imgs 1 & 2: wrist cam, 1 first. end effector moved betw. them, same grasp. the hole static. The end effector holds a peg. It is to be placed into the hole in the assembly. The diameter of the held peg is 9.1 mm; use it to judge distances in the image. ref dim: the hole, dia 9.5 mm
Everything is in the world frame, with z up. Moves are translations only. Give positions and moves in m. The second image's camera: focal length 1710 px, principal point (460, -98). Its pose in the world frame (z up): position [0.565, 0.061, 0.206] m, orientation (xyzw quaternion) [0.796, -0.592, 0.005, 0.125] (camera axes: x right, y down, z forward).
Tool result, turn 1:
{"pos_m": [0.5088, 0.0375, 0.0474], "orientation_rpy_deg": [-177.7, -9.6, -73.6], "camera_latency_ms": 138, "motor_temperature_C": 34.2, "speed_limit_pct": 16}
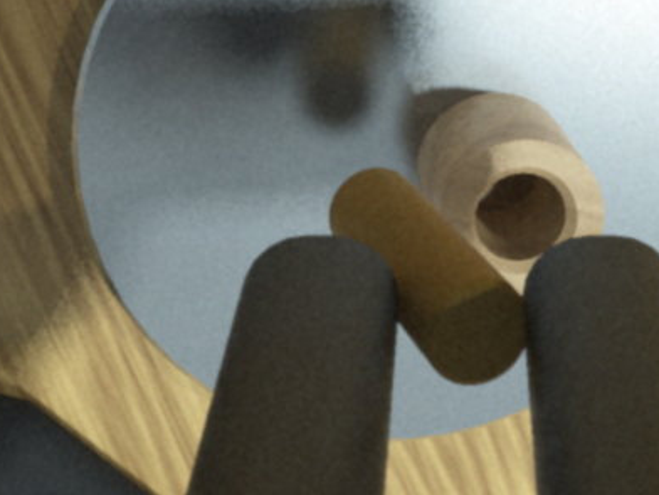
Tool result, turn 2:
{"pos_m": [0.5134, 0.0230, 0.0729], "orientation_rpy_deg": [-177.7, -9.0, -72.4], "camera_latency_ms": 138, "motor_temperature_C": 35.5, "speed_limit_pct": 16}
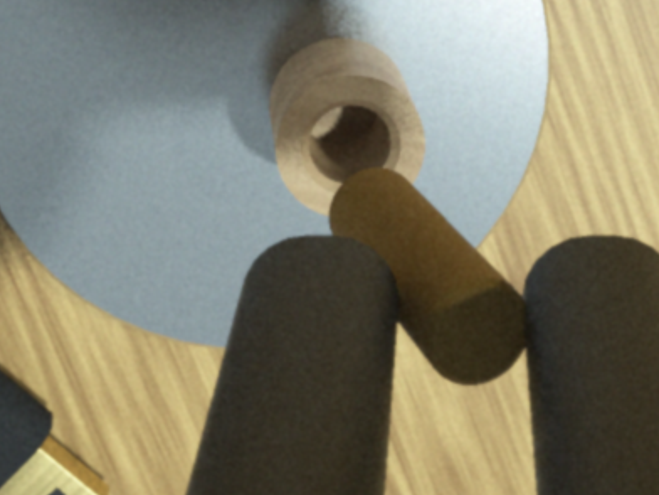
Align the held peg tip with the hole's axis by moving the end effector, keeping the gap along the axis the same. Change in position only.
[-0.0028, -0.0014, 0.0000]
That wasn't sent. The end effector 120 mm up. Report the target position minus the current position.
[0.0000, 0.0000, 0.1200]
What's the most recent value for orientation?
[-177.7, -9.0, -72.4]
